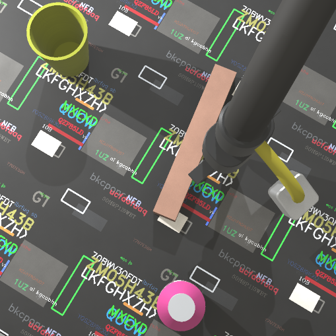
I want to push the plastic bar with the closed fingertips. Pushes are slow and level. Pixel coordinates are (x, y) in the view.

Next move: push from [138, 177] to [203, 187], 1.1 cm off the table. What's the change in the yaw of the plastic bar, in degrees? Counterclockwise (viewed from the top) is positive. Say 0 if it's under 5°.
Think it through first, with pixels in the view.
In the view, it goes mostly right.
The center of mass is at [195, 142].
The push's line passes below the center of mass.
Pushing right, below the center of mass, turns it counterclockwise.
Answer: 29
